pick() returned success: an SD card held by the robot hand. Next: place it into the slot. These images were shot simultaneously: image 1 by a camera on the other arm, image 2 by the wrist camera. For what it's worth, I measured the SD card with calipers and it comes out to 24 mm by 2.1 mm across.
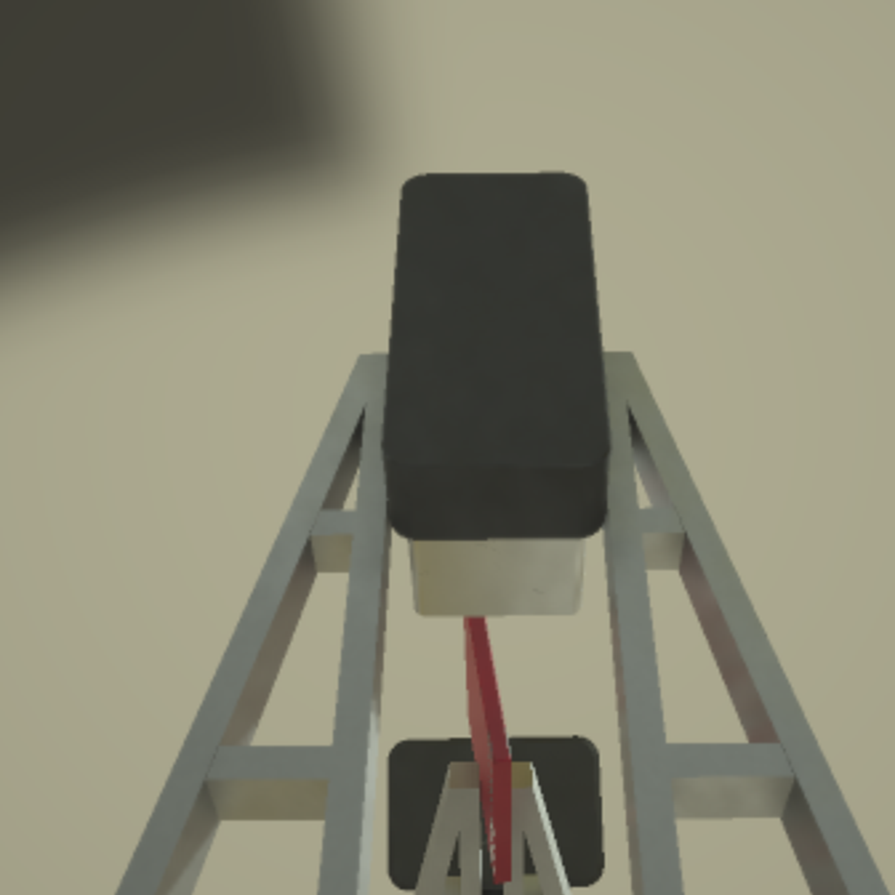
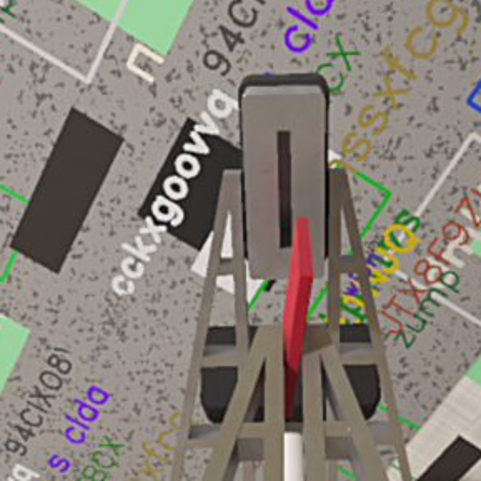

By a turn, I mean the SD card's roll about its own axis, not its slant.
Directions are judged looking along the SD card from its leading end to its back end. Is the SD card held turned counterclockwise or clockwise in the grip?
Counterclockwise
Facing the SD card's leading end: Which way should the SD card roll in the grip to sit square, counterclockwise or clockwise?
Clockwise
